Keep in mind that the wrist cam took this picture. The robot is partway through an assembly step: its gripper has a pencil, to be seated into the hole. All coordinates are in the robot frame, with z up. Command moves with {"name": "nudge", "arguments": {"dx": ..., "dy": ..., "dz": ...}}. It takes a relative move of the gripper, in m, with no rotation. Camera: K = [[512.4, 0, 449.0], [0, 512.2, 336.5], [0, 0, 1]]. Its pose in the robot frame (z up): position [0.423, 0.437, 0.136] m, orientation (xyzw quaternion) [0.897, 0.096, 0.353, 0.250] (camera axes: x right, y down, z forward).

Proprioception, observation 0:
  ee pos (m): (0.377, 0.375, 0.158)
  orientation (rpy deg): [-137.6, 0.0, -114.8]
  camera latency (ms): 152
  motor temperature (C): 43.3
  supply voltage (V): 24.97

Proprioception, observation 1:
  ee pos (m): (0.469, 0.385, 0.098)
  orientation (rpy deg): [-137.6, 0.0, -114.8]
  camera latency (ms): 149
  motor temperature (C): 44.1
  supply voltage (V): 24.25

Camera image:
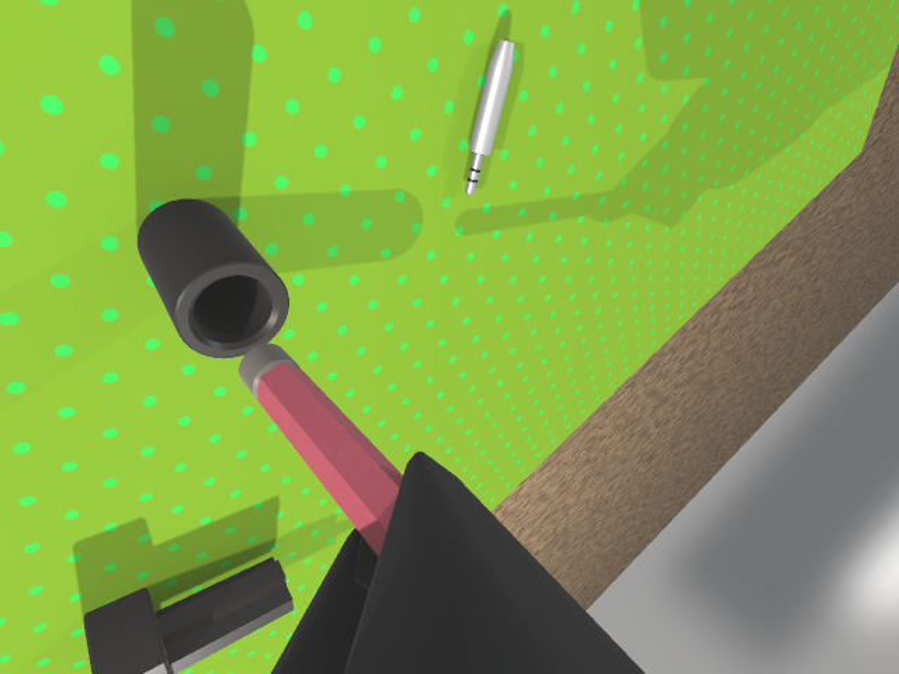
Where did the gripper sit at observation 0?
(0.377, 0.375, 0.158)
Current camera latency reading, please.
149 ms
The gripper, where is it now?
(0.469, 0.385, 0.098)
